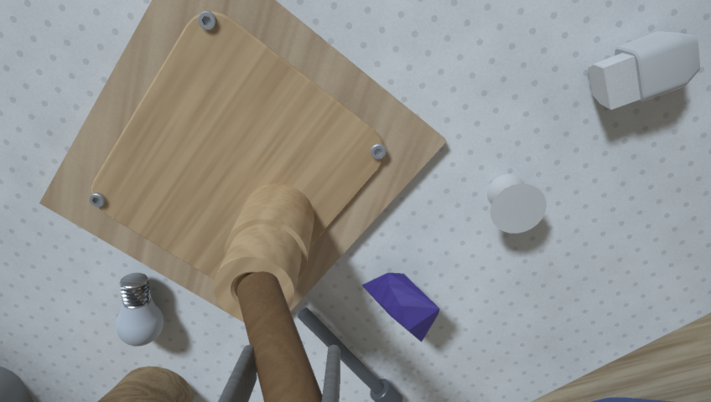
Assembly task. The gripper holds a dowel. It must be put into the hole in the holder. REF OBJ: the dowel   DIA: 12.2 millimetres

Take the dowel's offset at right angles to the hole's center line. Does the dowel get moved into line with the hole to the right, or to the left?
left

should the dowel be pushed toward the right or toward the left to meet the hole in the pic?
toward the left

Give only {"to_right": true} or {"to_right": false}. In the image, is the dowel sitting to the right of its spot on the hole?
{"to_right": true}

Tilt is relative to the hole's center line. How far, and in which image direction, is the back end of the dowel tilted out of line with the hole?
22° to the right

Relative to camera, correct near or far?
Far

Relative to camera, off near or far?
Near

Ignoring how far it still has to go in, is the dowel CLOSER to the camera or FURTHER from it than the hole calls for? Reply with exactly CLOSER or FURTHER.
CLOSER
